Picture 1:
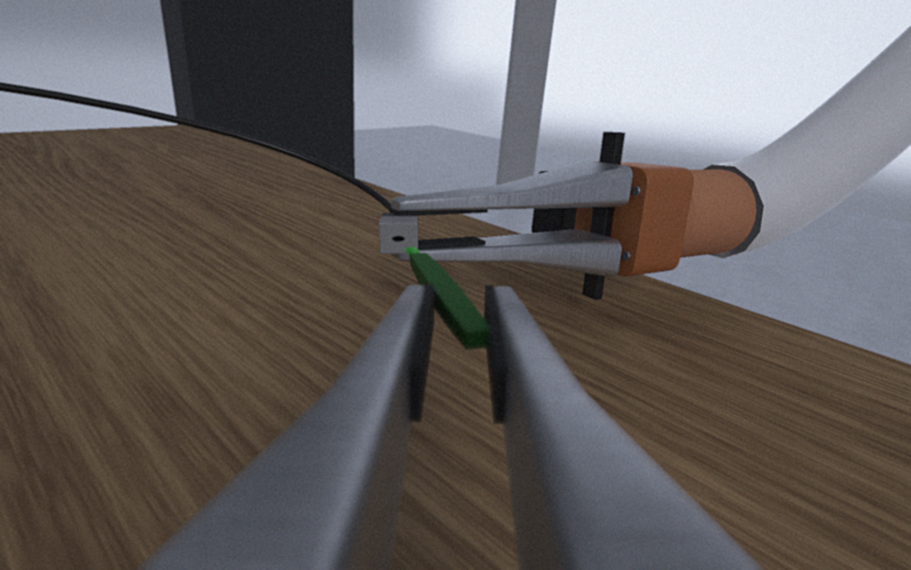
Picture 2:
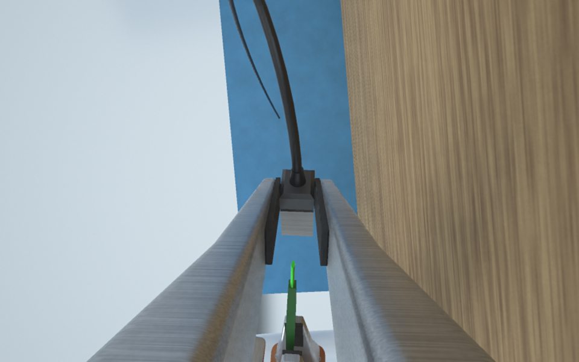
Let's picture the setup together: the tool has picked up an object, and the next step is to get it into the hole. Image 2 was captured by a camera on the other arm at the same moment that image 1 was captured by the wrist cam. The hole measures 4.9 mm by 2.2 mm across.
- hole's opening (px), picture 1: (398, 238)
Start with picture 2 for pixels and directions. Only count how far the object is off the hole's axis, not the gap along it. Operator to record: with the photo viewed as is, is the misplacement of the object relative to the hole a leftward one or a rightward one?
Leftward
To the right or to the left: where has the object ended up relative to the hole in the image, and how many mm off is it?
To the left, 3 mm
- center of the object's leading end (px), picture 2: (293, 264)
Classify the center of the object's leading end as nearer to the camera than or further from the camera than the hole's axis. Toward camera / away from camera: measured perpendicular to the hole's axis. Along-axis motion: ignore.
nearer
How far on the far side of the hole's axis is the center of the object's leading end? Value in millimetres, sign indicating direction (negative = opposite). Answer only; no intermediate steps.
-5
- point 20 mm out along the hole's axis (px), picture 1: (396, 251)
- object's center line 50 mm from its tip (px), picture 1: (441, 289)
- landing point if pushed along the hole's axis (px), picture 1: (411, 233)
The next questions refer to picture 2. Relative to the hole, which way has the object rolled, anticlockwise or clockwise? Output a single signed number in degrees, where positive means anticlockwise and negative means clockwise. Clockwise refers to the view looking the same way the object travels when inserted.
0
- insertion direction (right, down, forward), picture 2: [-0.03, -0.70, -0.71]
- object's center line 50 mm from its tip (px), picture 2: (290, 324)
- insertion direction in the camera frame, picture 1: [-0.06, -0.31, 0.95]
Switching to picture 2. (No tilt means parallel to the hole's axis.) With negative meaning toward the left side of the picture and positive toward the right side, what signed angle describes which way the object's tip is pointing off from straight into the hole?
+3°
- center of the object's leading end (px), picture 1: (410, 249)
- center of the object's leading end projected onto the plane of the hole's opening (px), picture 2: (291, 231)
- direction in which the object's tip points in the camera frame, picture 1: [-0.24, -0.28, 0.93]
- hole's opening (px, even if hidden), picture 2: (298, 221)
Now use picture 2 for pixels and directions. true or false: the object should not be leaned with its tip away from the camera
true
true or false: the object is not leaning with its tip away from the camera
false
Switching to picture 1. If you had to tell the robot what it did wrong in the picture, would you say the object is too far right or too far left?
I'd say it's too far right.
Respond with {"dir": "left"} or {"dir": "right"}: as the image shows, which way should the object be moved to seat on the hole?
{"dir": "left"}
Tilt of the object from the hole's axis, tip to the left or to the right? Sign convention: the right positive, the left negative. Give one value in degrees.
-10
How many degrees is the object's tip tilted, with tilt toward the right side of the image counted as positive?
-10°
